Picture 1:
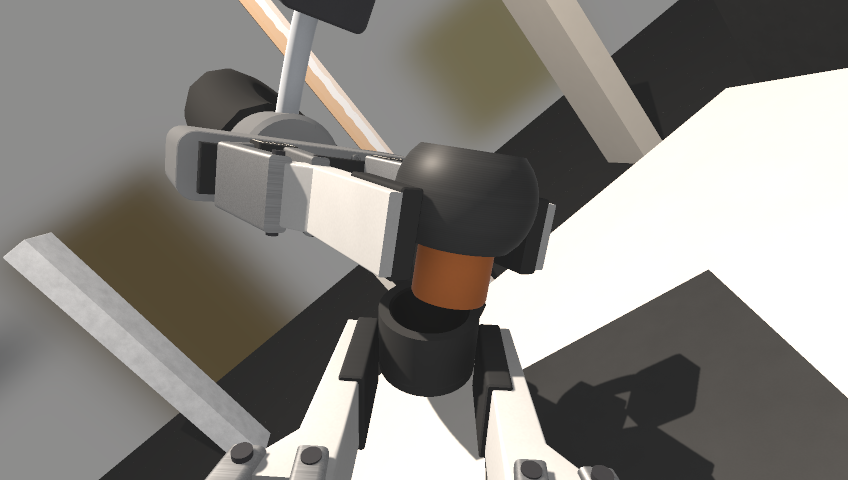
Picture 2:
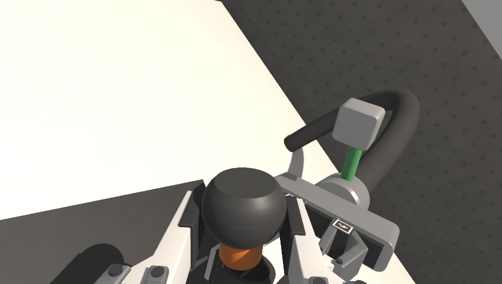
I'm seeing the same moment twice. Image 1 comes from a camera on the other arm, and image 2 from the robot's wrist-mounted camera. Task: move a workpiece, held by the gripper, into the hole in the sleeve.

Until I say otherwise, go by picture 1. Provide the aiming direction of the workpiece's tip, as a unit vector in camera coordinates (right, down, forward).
[-0.15, 0.97, 0.20]
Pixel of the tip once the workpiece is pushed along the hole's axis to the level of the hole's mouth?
(447, 305)
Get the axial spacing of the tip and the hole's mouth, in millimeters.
3.7
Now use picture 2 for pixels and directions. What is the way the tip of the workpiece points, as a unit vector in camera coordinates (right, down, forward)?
[-0.07, 0.93, 0.35]
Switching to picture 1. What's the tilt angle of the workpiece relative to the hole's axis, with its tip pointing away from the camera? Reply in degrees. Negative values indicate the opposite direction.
-17
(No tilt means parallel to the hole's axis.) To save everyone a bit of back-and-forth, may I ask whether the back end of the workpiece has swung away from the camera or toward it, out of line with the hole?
Away
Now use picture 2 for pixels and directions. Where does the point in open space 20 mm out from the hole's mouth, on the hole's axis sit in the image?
(259, 234)
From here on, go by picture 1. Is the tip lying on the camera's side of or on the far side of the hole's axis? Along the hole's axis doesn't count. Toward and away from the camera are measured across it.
far side
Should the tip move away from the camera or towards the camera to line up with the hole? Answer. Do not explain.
towards
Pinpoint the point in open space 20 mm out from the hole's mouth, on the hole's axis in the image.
(432, 255)
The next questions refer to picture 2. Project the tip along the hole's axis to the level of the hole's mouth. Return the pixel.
(238, 259)
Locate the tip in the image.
(240, 254)
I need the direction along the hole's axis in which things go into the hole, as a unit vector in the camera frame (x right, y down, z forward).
[-0.31, 0.93, 0.17]
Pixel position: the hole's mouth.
(248, 264)
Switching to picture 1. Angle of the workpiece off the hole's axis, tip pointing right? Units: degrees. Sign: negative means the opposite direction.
-5
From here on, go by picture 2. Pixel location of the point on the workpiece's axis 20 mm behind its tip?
(242, 226)
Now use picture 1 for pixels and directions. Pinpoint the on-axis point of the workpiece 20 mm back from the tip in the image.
(458, 238)
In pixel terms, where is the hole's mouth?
(429, 307)
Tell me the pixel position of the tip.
(448, 296)
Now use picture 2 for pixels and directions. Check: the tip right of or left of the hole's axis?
left
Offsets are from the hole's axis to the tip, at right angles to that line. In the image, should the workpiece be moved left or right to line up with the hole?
Right
